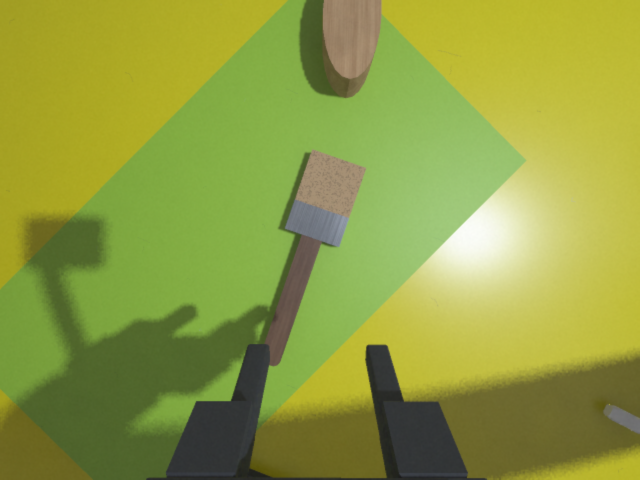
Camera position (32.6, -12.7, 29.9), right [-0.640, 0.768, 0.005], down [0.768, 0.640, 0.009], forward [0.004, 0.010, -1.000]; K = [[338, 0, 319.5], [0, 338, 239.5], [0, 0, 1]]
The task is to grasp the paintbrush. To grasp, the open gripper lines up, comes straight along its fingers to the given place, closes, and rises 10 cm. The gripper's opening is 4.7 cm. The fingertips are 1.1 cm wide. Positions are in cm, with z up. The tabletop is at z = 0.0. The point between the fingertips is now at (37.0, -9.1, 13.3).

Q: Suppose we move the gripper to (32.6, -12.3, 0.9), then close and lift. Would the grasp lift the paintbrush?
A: Yes.
